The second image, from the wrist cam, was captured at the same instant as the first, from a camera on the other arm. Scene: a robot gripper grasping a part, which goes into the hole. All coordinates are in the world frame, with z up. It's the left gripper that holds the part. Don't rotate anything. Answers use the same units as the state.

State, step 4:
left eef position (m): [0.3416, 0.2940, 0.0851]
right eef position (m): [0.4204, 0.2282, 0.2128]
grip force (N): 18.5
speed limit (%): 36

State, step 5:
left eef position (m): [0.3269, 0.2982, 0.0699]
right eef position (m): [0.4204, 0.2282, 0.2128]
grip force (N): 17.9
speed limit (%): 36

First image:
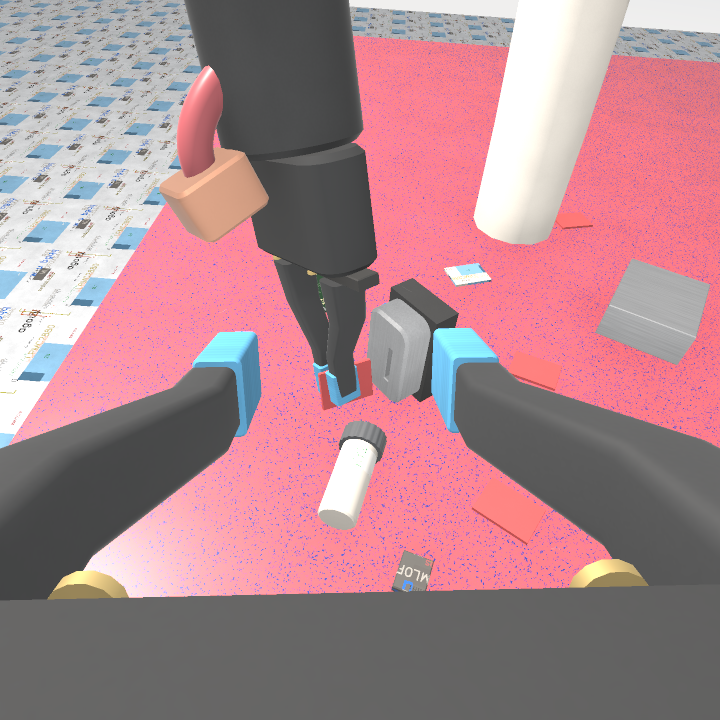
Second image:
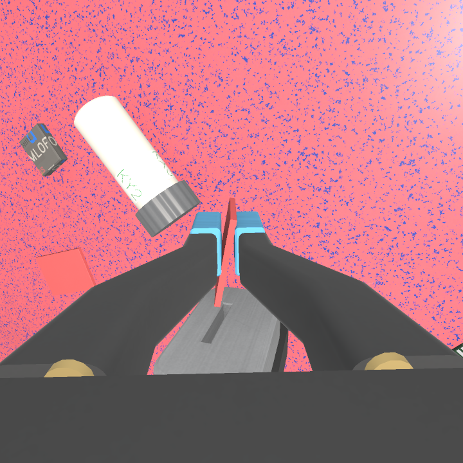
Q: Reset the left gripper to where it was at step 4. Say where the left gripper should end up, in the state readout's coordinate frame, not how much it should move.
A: [0.3416, 0.2940, 0.0851]
